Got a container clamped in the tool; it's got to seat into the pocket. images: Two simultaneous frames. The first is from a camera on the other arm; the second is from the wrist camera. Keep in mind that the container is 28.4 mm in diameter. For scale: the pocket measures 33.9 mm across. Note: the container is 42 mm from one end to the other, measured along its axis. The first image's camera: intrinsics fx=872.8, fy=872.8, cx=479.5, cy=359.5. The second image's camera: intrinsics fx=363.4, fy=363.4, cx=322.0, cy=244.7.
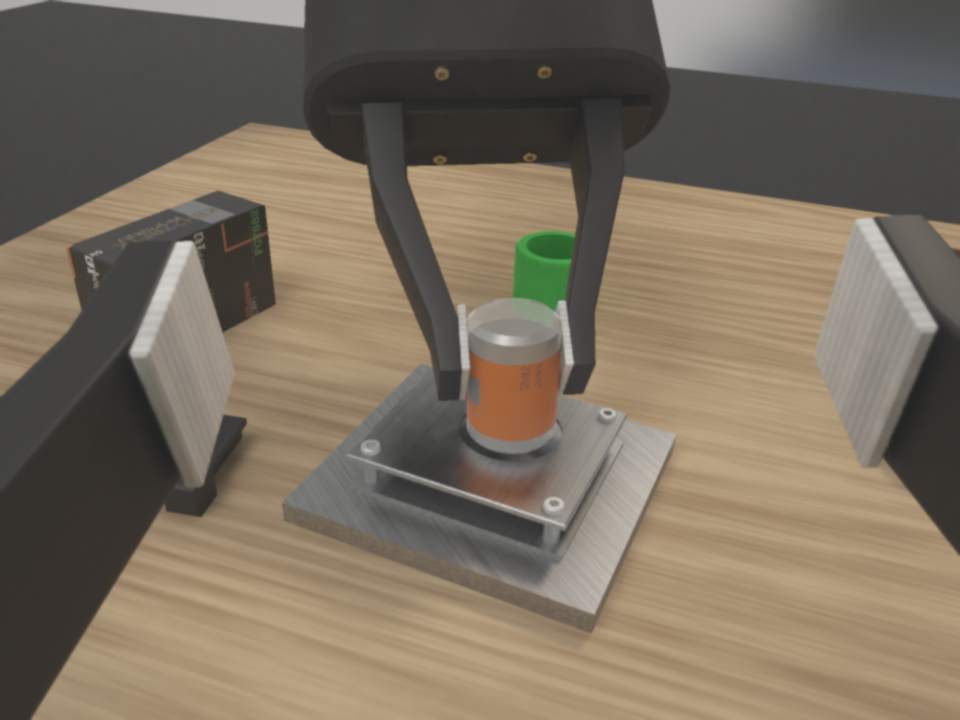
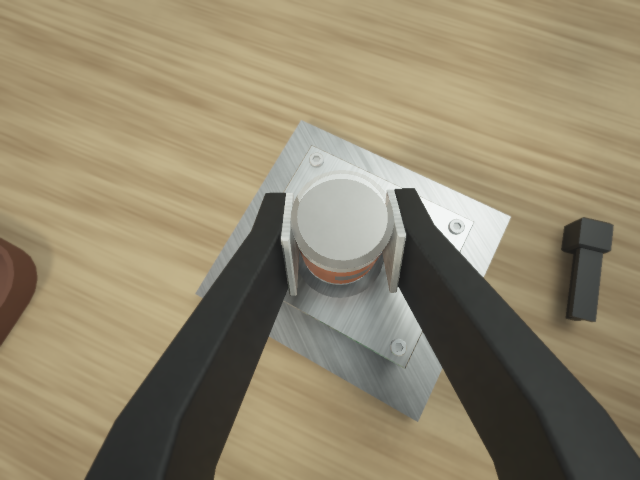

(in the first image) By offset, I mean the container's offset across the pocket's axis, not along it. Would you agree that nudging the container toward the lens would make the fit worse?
Yes
